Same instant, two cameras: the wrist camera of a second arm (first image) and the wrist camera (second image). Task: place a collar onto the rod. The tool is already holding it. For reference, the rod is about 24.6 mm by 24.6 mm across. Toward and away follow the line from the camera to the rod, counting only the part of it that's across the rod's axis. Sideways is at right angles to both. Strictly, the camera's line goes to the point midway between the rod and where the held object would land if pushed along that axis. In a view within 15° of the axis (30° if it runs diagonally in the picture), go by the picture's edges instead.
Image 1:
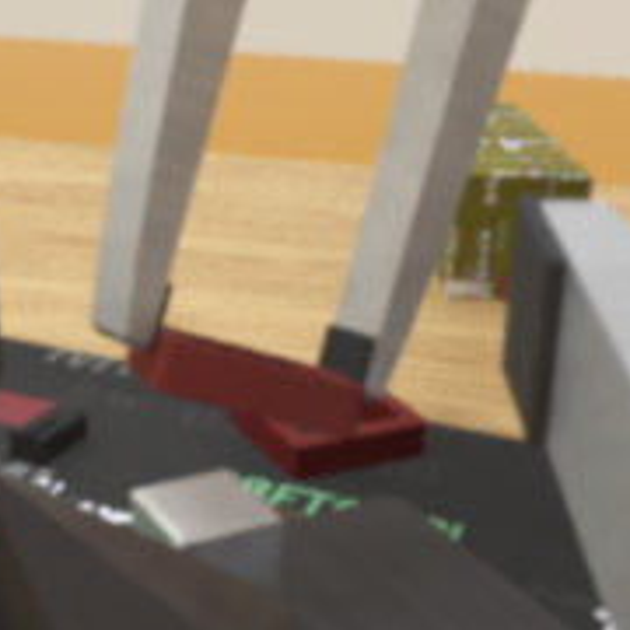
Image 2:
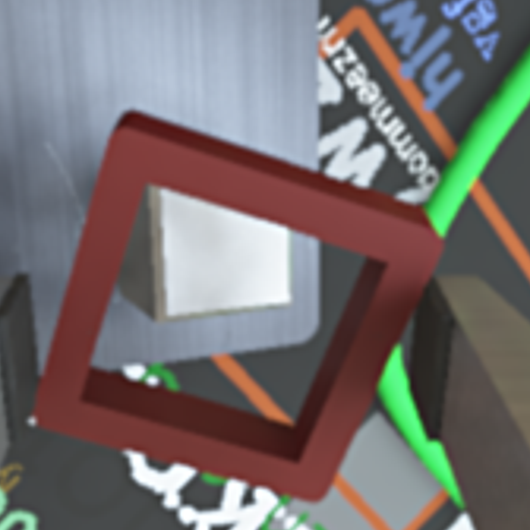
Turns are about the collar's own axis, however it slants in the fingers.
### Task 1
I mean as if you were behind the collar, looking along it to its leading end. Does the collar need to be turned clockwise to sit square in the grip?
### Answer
no

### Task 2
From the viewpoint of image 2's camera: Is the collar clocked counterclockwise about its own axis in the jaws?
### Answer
no
